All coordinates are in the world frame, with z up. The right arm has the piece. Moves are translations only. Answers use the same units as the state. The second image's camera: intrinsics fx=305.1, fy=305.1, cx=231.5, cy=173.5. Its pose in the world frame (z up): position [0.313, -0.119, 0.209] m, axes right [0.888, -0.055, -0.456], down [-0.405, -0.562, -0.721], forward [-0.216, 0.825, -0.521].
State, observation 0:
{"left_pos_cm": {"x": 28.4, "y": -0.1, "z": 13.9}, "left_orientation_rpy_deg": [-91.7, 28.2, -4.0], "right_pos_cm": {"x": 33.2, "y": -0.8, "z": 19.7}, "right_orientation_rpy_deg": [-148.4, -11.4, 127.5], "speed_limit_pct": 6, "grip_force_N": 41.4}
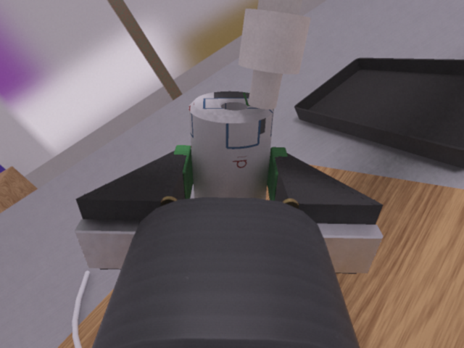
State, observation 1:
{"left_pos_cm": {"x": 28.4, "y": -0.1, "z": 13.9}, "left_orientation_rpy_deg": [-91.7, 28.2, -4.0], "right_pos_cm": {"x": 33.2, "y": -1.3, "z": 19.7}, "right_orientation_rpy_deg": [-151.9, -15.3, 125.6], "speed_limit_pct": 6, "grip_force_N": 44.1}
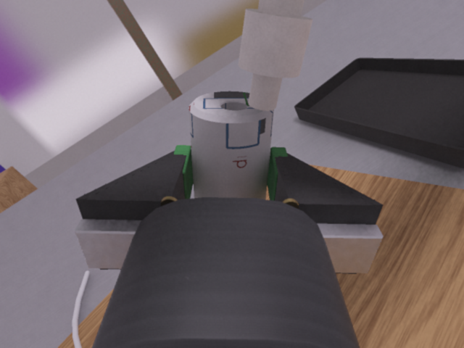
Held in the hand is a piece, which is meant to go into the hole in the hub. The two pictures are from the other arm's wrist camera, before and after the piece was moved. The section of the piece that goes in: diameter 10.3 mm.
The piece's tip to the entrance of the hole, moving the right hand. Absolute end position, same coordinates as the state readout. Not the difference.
{"x": 32.2, "y": -0.3, "z": 19.8}

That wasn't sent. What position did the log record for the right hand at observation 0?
{"x": 33.2, "y": -0.8, "z": 19.7}
